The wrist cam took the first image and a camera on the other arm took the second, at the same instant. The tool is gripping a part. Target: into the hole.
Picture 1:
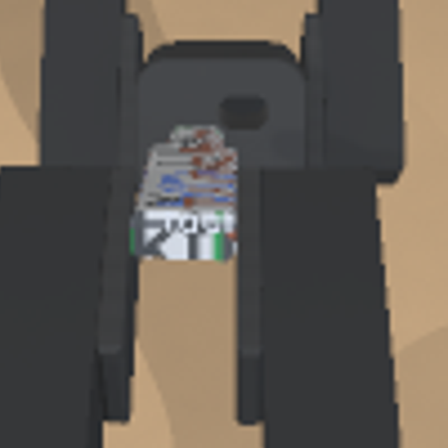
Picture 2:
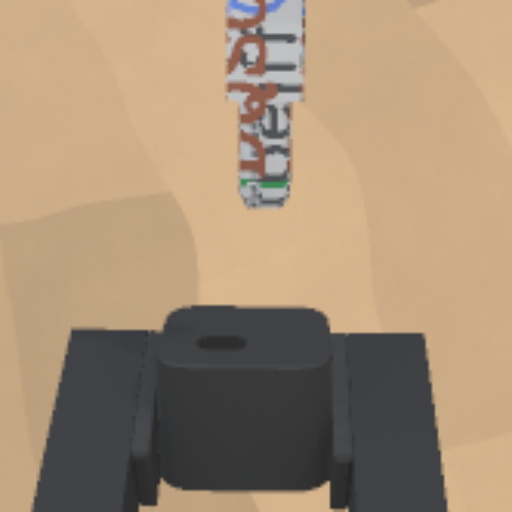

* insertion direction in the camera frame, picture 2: [-0.01, 0.98, 0.18]

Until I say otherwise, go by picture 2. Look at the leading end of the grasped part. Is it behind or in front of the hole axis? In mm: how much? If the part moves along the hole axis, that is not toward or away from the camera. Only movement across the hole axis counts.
in front, 0.3 mm
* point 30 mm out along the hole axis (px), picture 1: (244, 166)
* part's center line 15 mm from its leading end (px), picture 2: (265, 69)
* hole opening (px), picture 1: (243, 113)
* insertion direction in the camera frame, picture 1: [0.00, 0.00, 1.00]
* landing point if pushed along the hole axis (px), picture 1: (201, 112)
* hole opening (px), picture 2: (221, 343)

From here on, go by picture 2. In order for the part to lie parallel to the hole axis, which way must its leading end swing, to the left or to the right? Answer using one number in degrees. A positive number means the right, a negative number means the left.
1
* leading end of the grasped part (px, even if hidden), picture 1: (197, 138)

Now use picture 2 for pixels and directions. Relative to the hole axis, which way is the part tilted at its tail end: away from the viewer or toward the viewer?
away

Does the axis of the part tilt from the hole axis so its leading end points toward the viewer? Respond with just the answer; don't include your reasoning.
yes
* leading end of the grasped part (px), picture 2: (264, 206)
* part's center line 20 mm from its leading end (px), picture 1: (189, 191)
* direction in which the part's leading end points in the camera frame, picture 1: [0.00, -0.05, 1.00]

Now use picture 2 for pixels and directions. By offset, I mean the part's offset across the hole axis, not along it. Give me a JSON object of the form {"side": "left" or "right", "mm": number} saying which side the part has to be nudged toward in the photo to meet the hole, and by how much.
{"side": "left", "mm": 4.8}

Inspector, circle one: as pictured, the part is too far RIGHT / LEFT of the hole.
Right
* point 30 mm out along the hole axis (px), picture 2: (219, 81)
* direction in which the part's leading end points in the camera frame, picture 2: [-0.01, 0.99, 0.12]
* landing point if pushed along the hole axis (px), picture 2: (264, 344)
